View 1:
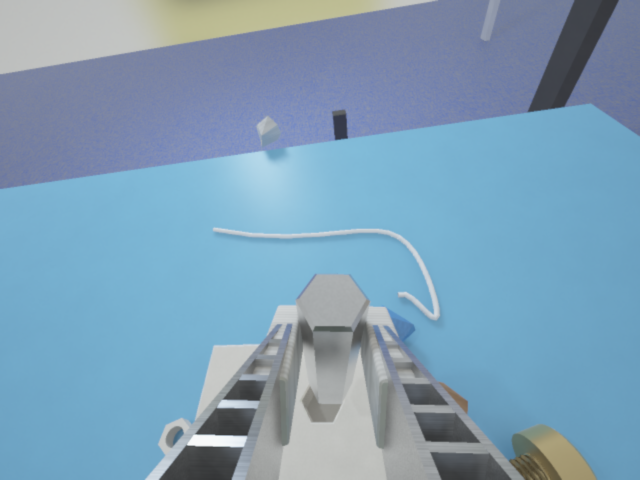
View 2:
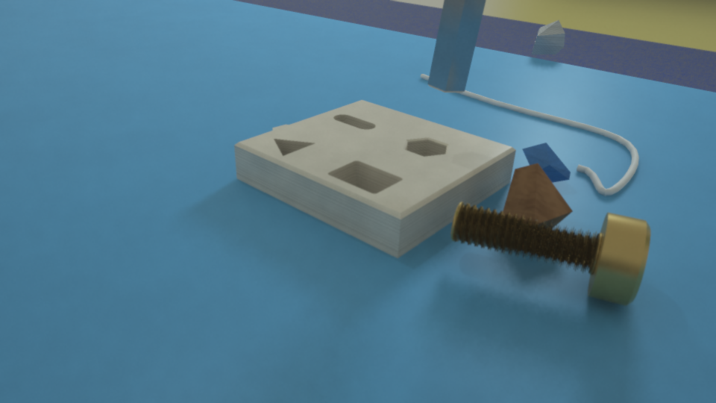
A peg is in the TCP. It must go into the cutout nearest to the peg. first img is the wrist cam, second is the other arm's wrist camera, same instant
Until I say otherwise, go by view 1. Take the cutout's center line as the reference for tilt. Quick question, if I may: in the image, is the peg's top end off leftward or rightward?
It is off 6.1° rightward.
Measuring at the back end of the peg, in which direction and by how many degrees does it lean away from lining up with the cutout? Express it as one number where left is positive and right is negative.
-6.1°
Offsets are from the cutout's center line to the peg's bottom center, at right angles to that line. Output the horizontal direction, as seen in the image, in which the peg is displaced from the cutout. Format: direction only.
right
